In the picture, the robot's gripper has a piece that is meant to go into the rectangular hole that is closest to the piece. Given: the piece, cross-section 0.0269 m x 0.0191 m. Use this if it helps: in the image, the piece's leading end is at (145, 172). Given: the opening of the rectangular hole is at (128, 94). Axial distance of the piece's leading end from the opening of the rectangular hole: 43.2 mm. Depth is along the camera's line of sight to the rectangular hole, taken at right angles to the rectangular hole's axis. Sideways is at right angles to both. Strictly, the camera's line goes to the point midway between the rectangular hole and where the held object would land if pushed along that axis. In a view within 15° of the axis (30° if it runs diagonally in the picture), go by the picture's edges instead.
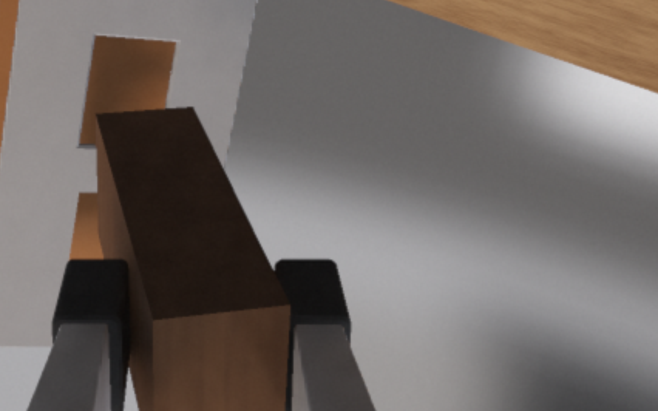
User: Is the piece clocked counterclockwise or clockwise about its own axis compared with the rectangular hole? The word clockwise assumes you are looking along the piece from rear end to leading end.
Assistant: Counterclockwise
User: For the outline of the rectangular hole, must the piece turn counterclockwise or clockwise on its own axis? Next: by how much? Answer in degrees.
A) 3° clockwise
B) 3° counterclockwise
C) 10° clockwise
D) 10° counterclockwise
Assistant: C
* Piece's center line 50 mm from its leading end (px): (195, 320)
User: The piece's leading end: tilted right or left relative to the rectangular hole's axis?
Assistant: Right
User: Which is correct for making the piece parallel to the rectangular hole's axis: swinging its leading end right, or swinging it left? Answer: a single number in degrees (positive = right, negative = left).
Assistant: -4
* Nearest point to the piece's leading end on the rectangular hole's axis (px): (174, 173)
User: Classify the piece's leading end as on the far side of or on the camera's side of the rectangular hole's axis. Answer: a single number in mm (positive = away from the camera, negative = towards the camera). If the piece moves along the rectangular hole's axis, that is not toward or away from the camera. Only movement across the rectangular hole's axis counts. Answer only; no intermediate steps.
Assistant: -3.5
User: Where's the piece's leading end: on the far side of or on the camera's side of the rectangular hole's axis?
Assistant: Camera's side
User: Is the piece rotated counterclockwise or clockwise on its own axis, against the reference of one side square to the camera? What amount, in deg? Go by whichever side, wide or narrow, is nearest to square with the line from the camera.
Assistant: Clockwise, 16°
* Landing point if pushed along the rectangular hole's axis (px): (103, 92)
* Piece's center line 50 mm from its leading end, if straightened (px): (217, 310)
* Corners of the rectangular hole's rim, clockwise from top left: (95, 35), (178, 42), (159, 149), (79, 146)
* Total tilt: 4°
